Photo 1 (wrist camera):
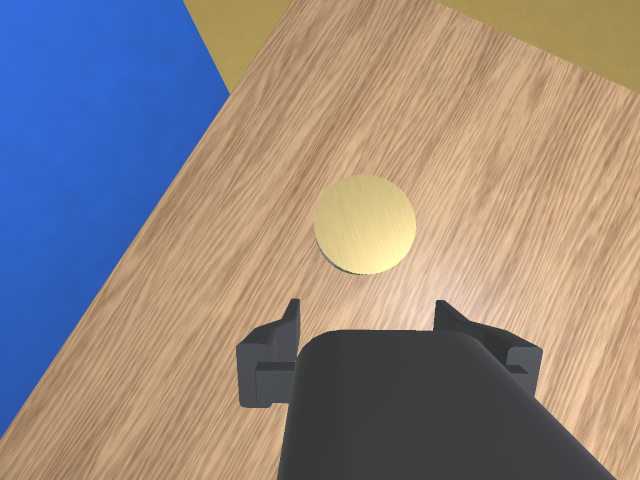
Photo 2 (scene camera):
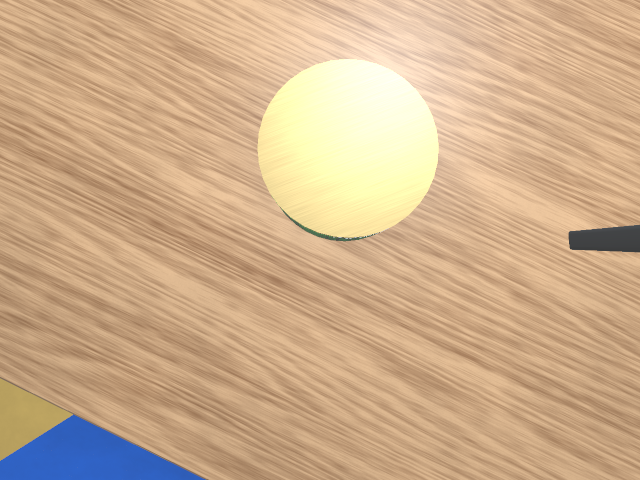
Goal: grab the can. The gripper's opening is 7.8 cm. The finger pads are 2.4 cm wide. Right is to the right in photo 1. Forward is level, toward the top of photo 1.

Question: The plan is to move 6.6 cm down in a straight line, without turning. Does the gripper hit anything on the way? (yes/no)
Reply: no
